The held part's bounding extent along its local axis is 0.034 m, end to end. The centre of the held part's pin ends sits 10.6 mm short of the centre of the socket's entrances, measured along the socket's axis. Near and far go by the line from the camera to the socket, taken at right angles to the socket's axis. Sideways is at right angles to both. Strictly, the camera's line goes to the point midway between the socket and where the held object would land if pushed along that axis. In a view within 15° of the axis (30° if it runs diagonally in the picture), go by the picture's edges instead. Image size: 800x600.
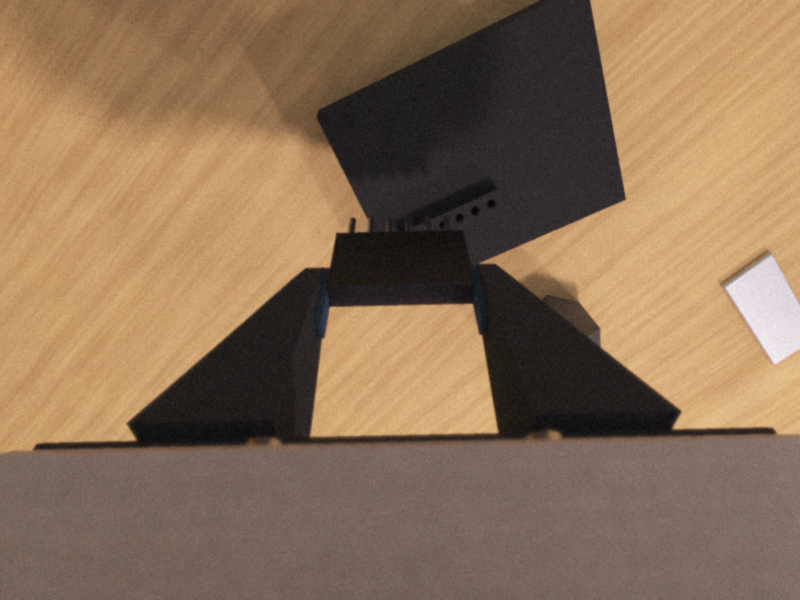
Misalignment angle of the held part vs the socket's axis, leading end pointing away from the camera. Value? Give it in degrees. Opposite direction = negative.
-5.7

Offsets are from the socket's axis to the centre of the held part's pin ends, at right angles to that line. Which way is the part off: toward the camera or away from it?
Toward the camera, 11.7 mm.

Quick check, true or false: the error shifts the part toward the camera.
True

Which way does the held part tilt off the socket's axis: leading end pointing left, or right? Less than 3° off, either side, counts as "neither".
Right

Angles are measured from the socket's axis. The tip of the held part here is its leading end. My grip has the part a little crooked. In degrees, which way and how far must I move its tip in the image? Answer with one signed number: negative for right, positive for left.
8.4°

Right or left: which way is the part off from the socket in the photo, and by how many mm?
Left, 13.3 mm

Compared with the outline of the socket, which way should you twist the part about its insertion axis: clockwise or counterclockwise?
Twist it counterclockwise.

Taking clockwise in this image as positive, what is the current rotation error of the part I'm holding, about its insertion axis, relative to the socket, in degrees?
+21.9°

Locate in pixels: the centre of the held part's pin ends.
(399, 219)

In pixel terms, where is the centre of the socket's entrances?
(451, 221)

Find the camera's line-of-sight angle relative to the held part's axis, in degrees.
28.6°

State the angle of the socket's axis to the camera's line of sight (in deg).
23.7°

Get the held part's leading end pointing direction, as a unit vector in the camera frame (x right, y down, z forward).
[-0.01, -0.62, 0.78]

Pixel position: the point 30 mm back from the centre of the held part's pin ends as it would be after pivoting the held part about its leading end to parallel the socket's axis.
(413, 267)

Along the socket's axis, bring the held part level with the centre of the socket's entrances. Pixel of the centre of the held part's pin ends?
(395, 207)
